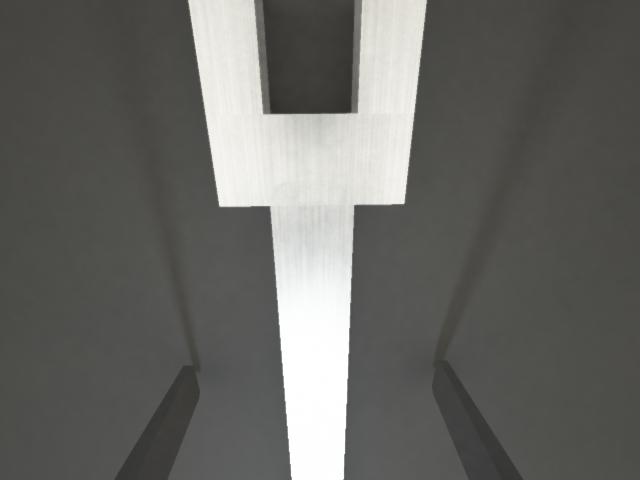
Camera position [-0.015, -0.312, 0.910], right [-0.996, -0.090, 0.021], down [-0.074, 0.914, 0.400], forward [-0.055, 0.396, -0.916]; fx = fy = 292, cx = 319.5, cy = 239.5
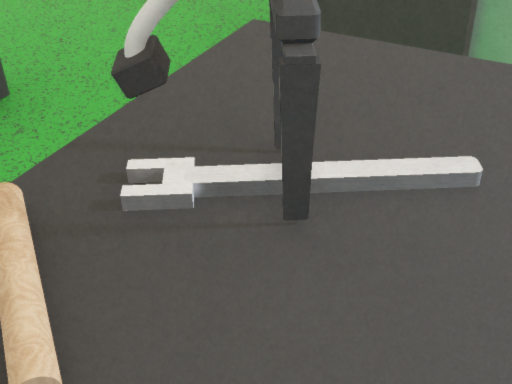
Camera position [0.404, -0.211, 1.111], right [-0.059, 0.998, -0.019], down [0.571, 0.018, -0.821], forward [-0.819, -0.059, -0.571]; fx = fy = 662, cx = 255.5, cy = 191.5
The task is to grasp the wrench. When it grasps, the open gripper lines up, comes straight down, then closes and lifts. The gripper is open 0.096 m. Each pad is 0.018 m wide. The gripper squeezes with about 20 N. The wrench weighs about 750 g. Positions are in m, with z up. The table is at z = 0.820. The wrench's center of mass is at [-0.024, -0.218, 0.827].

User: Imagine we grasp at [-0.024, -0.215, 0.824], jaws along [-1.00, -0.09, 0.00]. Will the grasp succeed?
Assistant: Yes

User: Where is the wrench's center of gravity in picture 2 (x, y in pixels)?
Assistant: [286, 178]
